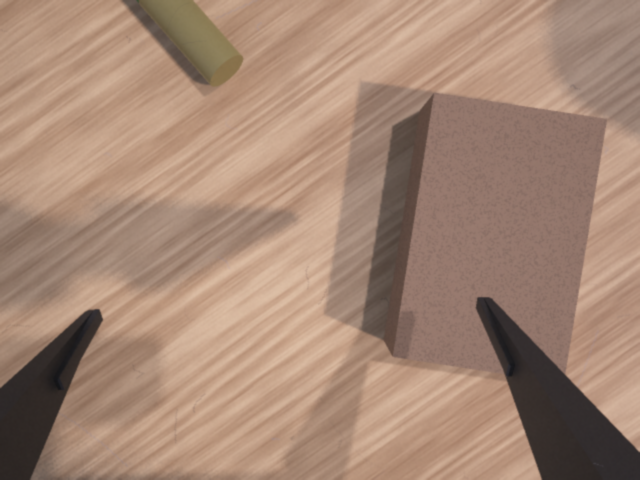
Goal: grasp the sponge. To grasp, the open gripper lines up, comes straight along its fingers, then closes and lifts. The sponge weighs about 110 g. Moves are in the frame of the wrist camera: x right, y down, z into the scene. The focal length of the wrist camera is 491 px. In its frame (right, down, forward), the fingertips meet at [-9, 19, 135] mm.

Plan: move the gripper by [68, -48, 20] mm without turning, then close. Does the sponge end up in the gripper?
No

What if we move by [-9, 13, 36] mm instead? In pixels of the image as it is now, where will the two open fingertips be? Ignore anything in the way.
[122, 335] and [417, 326]

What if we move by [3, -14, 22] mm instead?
[142, 261] and [463, 250]

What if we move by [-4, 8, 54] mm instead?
[152, 312] and [419, 304]
